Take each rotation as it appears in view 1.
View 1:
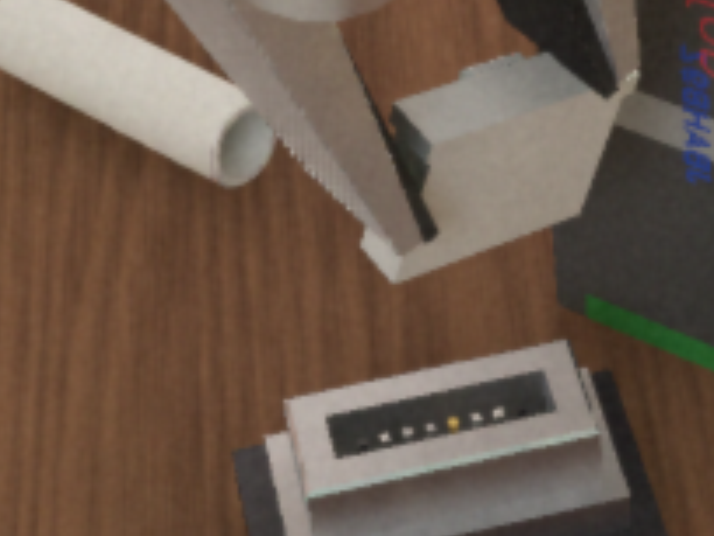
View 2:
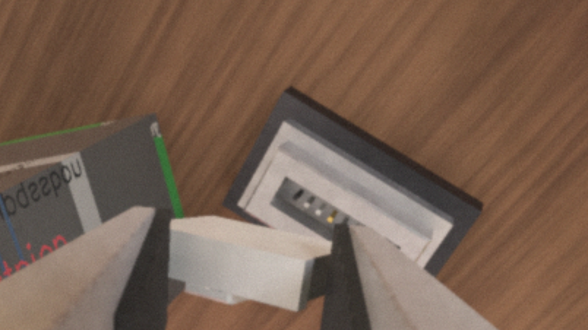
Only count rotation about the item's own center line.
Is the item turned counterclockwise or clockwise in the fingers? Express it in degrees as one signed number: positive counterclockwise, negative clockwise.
-3.5

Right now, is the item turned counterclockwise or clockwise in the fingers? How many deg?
3.5° clockwise
